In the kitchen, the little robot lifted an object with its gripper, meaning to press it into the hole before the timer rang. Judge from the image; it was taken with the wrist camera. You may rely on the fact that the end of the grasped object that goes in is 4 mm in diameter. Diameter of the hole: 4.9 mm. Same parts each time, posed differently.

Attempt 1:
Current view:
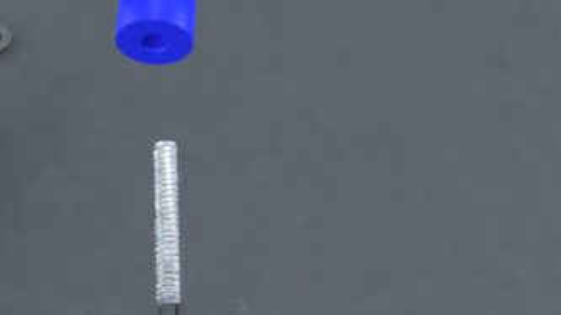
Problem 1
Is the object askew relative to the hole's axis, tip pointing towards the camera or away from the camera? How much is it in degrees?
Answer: 0 degrees
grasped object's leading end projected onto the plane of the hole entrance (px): (173, 37)

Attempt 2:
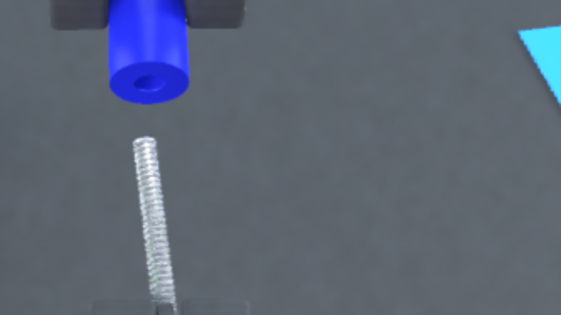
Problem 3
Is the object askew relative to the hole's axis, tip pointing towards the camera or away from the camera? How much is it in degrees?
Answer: towards, 3 degrees
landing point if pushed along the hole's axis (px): (142, 73)

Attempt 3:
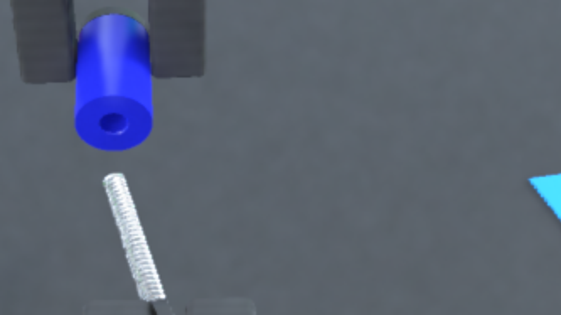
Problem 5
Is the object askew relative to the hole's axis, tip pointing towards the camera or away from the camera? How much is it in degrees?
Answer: away, 1 degree
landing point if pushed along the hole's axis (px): (114, 135)

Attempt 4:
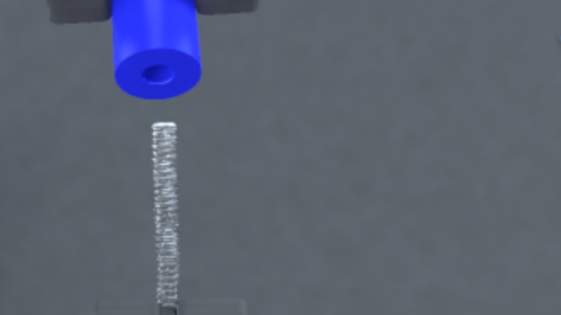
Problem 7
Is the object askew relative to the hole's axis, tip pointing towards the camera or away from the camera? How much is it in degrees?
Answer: towards, 23 degrees
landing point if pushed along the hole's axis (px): (160, 79)

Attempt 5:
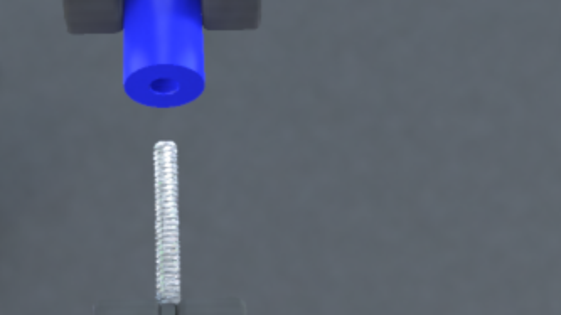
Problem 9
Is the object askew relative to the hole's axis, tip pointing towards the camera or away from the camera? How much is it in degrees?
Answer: 0 degrees
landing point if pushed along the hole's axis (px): (164, 86)

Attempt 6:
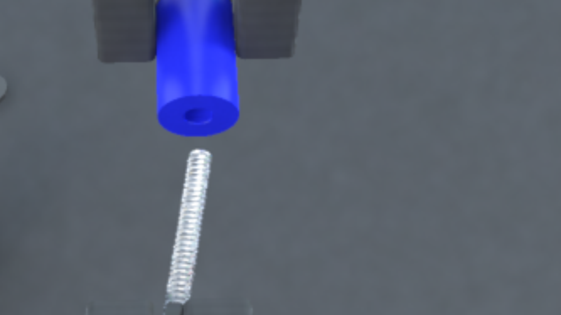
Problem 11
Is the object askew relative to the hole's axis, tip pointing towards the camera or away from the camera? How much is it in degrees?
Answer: away, 5 degrees
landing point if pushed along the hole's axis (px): (199, 121)

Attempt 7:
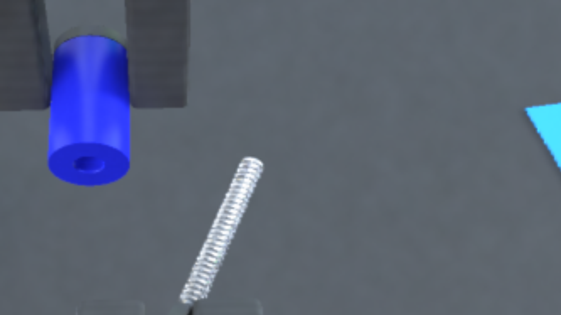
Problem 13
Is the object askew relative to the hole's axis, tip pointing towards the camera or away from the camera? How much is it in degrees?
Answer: towards, 1 degree
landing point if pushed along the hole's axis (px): (252, 154)

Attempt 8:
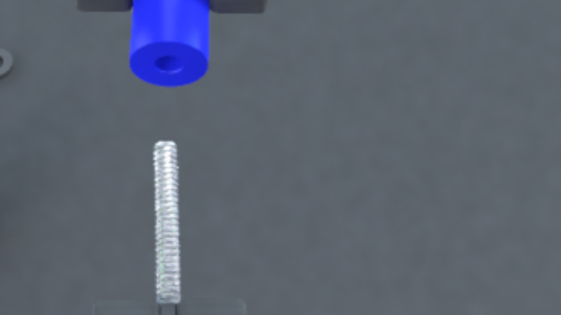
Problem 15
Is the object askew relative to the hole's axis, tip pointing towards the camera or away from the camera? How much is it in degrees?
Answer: towards, 1 degree
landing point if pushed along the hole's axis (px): (169, 60)
